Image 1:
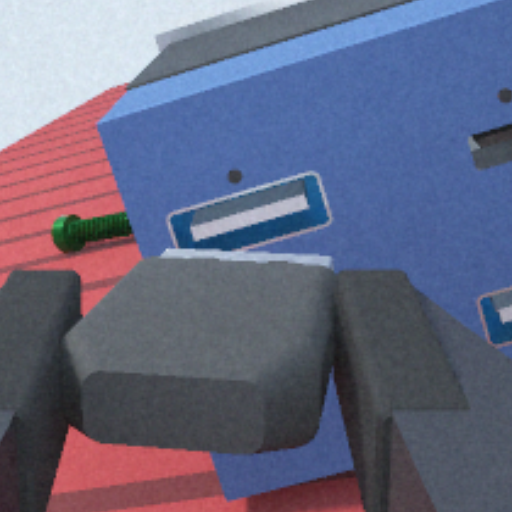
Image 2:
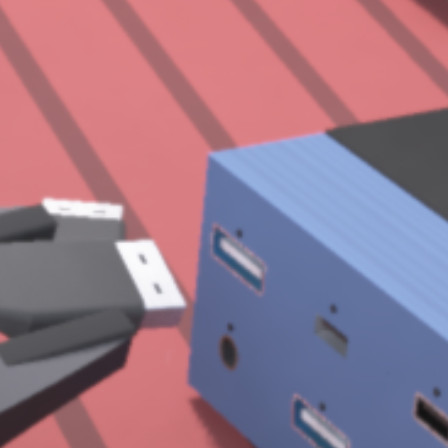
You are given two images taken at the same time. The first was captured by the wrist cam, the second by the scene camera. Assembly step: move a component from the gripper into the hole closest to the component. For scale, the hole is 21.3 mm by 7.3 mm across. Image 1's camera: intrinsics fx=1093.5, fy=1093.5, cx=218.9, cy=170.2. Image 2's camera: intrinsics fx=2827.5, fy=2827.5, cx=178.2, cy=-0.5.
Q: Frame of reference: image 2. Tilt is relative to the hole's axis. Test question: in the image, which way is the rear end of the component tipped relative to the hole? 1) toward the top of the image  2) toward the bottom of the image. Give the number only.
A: 1
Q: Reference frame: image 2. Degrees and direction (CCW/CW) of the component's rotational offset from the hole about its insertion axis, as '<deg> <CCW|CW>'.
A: 17.8 CW
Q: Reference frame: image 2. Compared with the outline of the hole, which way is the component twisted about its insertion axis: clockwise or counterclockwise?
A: It's twisted clockwise.
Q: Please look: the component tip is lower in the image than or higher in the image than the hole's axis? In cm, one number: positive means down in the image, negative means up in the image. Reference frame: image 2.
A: 0.21
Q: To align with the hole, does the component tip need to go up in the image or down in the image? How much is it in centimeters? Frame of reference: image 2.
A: 0.21 cm up
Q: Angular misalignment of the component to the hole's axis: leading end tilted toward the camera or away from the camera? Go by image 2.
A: Toward
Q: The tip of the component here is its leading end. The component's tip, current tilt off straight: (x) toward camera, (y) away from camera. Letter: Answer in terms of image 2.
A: x
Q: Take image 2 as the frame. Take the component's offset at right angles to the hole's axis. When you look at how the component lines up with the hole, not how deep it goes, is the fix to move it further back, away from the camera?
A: No
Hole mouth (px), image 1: (248, 219)
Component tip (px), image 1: (248, 278)
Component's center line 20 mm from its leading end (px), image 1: (220, 327)
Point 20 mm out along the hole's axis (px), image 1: (243, 262)
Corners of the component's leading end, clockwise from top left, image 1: (165, 247), (334, 255), (333, 310), (165, 300)
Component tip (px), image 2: (165, 283)
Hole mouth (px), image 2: (237, 259)
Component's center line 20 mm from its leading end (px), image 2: (83, 289)
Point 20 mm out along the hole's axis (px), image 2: (161, 274)
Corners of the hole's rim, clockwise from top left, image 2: (214, 224), (264, 265), (261, 294), (211, 253)
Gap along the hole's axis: 1.86 cm
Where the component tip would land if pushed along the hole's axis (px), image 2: (236, 268)
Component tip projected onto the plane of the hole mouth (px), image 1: (253, 236)
